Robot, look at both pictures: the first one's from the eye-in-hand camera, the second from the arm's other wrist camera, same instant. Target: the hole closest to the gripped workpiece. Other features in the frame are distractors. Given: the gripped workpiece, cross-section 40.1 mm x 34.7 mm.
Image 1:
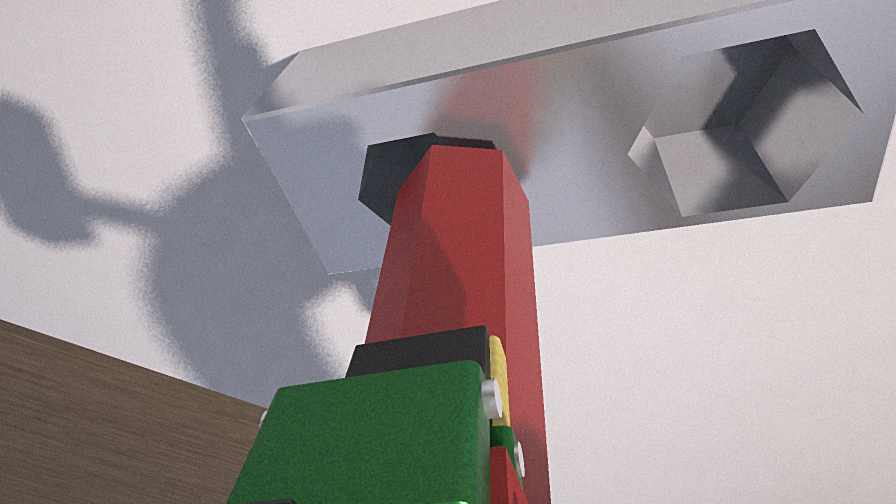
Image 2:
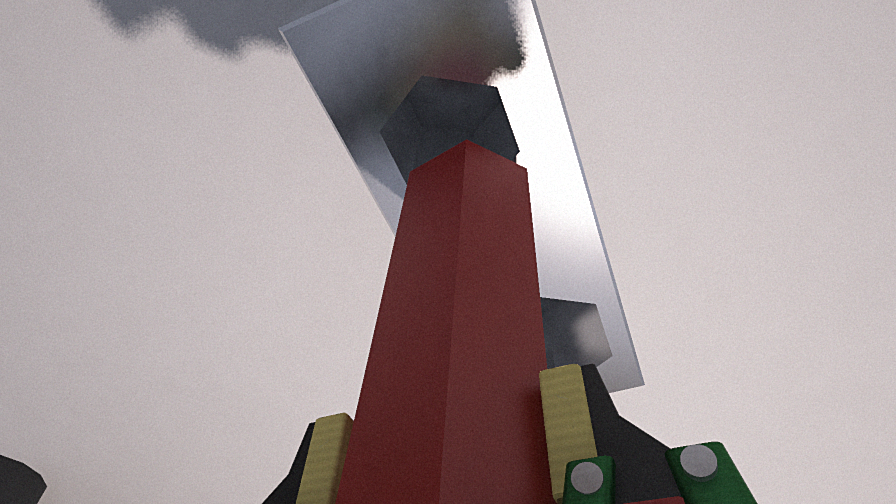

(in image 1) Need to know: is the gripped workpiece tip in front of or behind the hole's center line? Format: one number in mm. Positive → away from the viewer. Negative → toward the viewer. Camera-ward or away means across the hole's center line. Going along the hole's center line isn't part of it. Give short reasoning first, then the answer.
Image 1: tip at x=463, y=193, hole at x=418, y=189
Image 2: tip at x=469, y=196, hole at x=450, y=141
Let g be the gap along the axis, d the offset away from image 1's camera, and s the offset to the right in image 1
s ≈ 14.2 mm
In image 1 it looks -2.5 mm out along the axis: 0.58 g + 0.81 d - 0.06 s = -2.5
In image 2 it looks 6.9 mm across the axis (right is positive): -1.0 d - 0.03 s = 6.9
Solving: g = 7.4 mm, d = -7.3 mm
=> -7.3

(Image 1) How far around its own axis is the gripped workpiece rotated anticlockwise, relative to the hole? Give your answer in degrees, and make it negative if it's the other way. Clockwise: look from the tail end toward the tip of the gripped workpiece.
-18

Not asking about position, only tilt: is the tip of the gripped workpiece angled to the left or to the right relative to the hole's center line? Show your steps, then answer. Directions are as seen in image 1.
Tip at x=463, y=193
30 mm back along its center line: x=458, y=261
If it were straight, that would be at x=453, y=257
The difference has a component of 6.5 px to the right
At about 3.75 px/mm, that's 6.5 / 3.75 = 1.7 mm
Its tail end leans asin(1.7 / 30) = 3° that way, so its tip points to the left
=> left

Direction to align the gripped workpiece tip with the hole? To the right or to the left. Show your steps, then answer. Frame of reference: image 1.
Tip at x=463, y=193, hole at x=418, y=189
Gap along the axis ≈ 7.2 mm
Pushed straight in, it lands at x=465, y=181
Its miss has a component of 44.1 px to the right
Scale that way ≈ 3.11 px/mm
Offset = 44.1 / 3.11 = 14.2 mm
=> left

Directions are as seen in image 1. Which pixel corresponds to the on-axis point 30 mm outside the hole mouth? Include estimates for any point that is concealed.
x=402, y=248

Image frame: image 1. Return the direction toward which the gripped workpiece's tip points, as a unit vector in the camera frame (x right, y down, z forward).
[0.06, -0.68, 0.73]

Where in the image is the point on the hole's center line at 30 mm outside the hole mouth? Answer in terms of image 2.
x=447, y=191

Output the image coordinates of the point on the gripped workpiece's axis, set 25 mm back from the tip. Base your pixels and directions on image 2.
x=466, y=247

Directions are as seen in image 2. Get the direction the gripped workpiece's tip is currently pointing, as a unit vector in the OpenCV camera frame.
[0.06, -0.64, 0.77]

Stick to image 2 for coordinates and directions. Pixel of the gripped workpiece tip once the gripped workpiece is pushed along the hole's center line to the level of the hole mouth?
x=469, y=184

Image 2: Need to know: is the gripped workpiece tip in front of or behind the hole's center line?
behind

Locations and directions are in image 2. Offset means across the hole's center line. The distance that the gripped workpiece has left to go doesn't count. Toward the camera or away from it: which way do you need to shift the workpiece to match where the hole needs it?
Toward

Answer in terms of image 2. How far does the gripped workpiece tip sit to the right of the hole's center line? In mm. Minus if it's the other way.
6.2

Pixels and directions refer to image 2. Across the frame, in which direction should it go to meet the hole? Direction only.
left
